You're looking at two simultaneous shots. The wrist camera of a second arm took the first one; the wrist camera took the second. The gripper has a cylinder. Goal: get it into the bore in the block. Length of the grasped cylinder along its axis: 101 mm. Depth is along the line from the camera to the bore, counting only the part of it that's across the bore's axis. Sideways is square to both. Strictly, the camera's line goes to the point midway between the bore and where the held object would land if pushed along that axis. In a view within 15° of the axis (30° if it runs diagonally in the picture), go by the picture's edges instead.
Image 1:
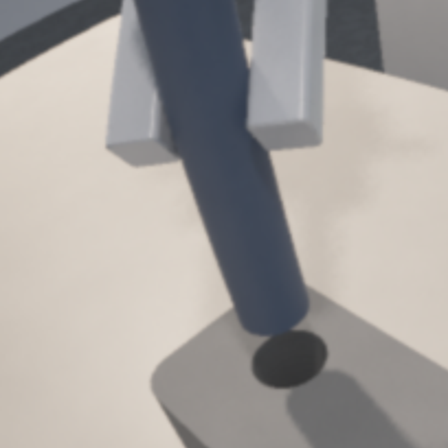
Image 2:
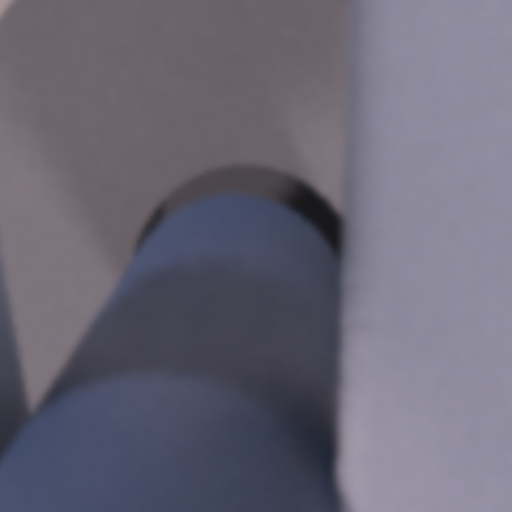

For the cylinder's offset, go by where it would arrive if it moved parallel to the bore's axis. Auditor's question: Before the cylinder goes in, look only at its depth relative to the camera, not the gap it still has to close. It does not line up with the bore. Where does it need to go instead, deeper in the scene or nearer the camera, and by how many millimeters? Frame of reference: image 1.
Nearer the camera, 1 mm
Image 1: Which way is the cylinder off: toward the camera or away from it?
Away from the camera, 1 mm.
